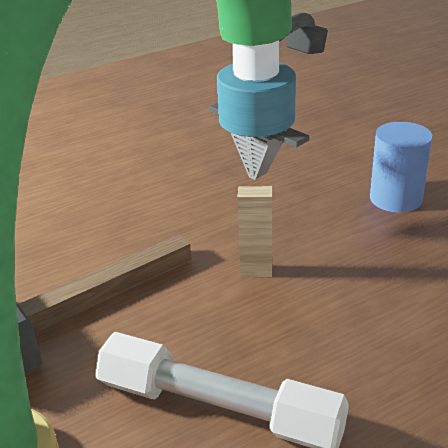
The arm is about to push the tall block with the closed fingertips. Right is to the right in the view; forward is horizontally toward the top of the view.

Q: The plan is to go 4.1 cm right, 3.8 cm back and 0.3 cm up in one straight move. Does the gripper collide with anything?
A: No.
